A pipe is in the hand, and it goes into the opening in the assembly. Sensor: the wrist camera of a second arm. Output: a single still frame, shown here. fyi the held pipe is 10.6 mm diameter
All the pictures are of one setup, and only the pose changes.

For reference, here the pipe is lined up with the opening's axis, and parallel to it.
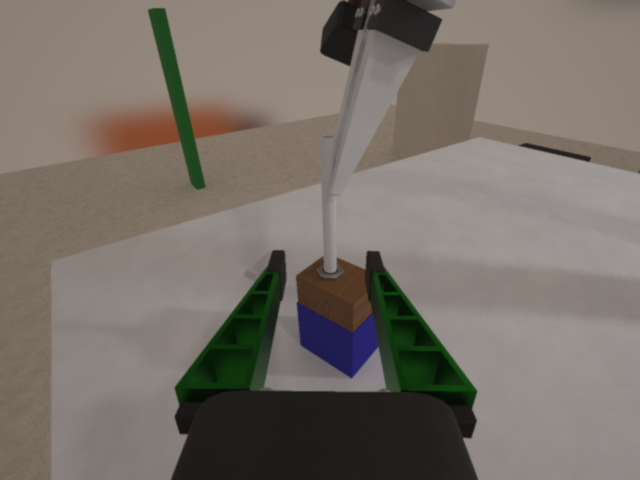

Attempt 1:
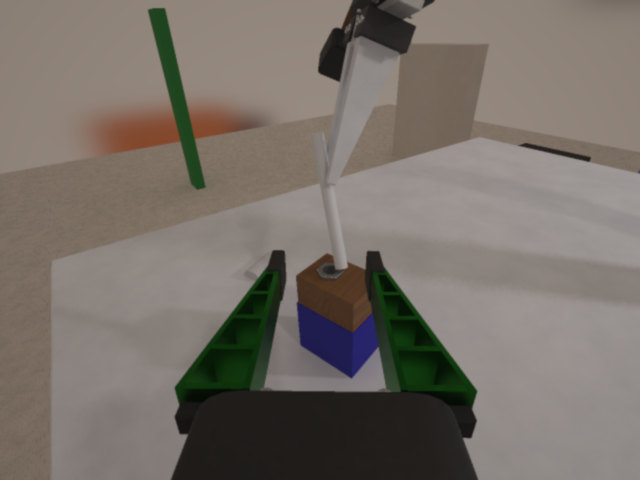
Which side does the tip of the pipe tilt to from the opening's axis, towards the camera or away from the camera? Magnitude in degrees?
Towards, 24 degrees

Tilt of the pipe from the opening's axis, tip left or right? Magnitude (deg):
Right, 10 degrees
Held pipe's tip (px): (341, 267)
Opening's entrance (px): (330, 269)
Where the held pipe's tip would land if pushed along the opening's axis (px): (341, 270)
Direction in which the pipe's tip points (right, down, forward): [0.19, 0.97, 0.14]

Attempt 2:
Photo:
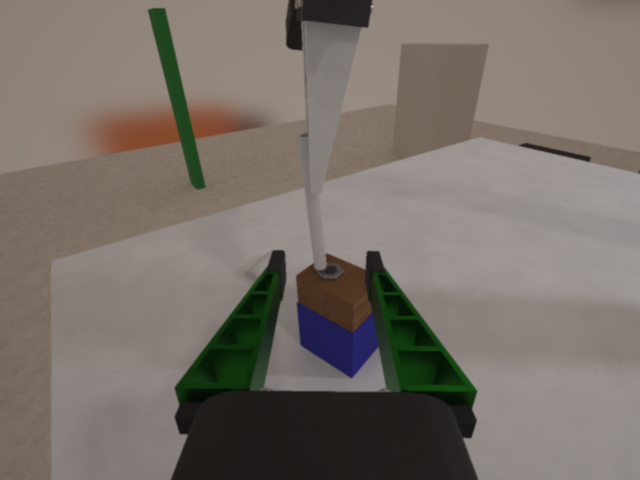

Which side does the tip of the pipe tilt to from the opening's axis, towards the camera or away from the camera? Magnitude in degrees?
Away, 3 degrees

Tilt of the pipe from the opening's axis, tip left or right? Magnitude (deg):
Right, 3 degrees
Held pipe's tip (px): (320, 266)
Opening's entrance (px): (330, 269)
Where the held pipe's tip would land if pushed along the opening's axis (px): (320, 269)
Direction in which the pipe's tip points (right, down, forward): [0.09, 0.82, 0.57]

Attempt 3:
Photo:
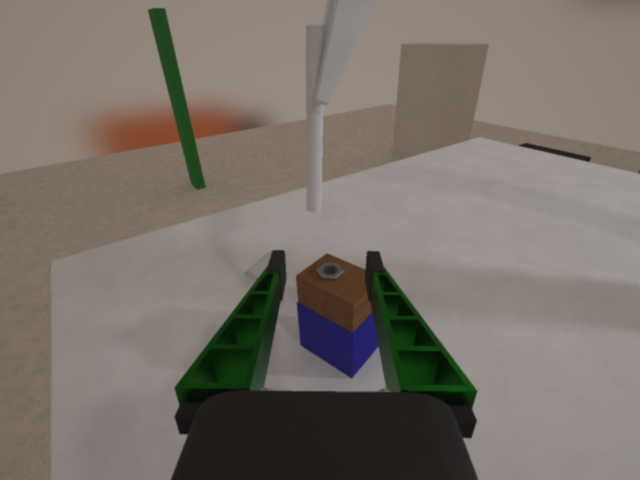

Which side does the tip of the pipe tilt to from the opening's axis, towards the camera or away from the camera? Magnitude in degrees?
Towards, 2 degrees

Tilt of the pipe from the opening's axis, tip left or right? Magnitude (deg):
Left, 3 degrees
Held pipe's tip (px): (313, 209)
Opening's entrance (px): (330, 269)
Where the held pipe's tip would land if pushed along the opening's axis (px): (317, 280)
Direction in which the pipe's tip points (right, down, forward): [-0.02, 0.87, 0.50]

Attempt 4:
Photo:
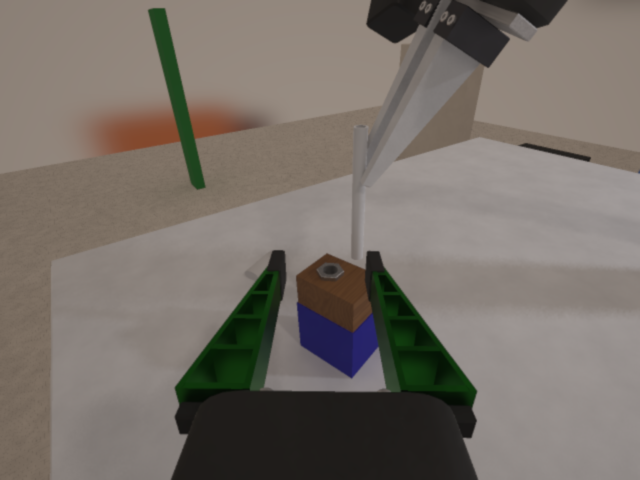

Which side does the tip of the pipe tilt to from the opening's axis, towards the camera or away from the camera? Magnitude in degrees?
0 degrees

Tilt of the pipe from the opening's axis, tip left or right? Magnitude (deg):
0 degrees
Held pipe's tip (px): (356, 256)
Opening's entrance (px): (330, 269)
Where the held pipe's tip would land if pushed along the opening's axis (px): (356, 260)
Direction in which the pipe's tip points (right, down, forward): [0.03, 0.85, 0.53]

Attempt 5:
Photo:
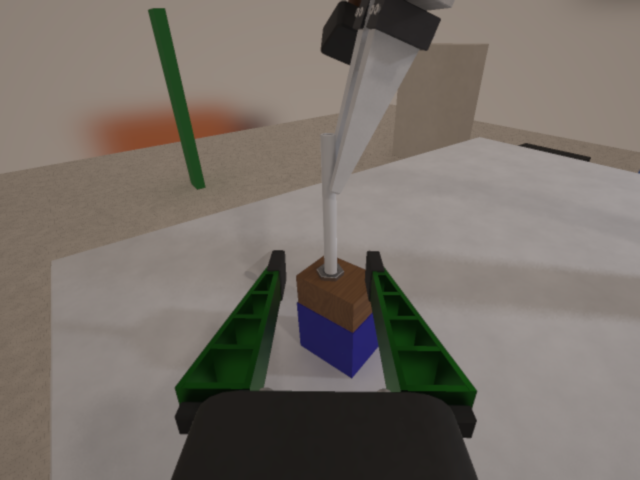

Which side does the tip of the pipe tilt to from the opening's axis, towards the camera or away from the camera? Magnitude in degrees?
Towards, 5 degrees

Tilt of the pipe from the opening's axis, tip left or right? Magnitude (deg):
0 degrees
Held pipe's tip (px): (330, 271)
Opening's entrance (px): (330, 269)
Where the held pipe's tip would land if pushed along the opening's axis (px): (330, 272)
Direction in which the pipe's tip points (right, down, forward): [0.03, 0.89, 0.45]

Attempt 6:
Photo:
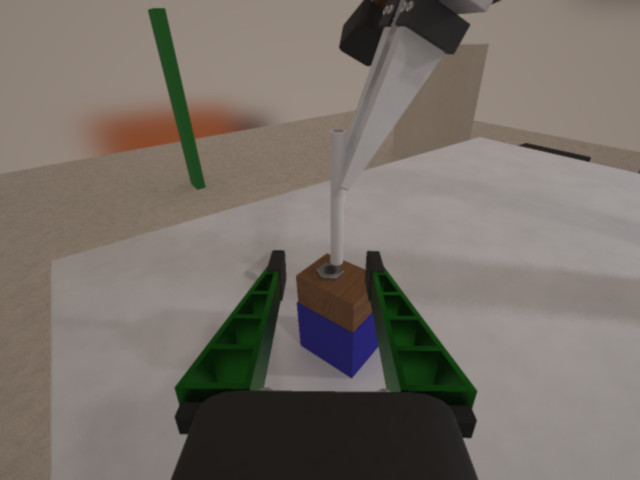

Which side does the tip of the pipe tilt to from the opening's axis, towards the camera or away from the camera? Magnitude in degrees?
Away, 3 degrees

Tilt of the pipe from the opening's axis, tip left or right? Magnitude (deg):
Left, 1 degree
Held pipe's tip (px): (336, 261)
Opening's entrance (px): (330, 269)
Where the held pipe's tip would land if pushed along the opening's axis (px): (336, 266)
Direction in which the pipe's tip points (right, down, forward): [0.02, 0.82, 0.58]

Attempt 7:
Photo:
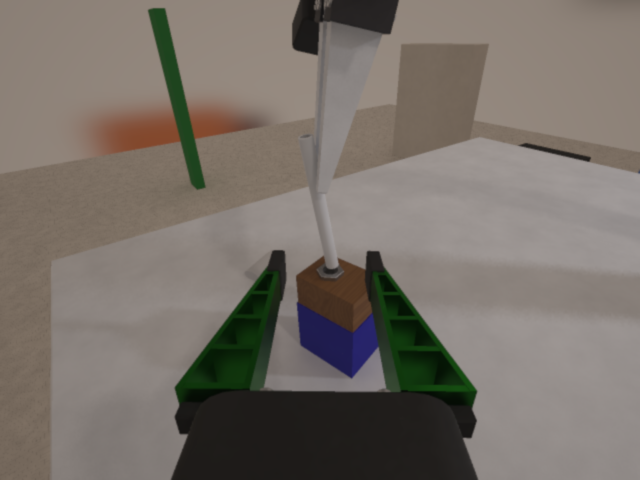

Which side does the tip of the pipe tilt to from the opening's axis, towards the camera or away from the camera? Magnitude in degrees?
Away, 2 degrees

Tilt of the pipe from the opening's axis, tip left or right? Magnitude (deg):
Right, 9 degrees
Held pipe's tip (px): (332, 265)
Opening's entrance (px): (330, 269)
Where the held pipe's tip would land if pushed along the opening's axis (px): (332, 268)
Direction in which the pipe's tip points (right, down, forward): [0.18, 0.81, 0.55]
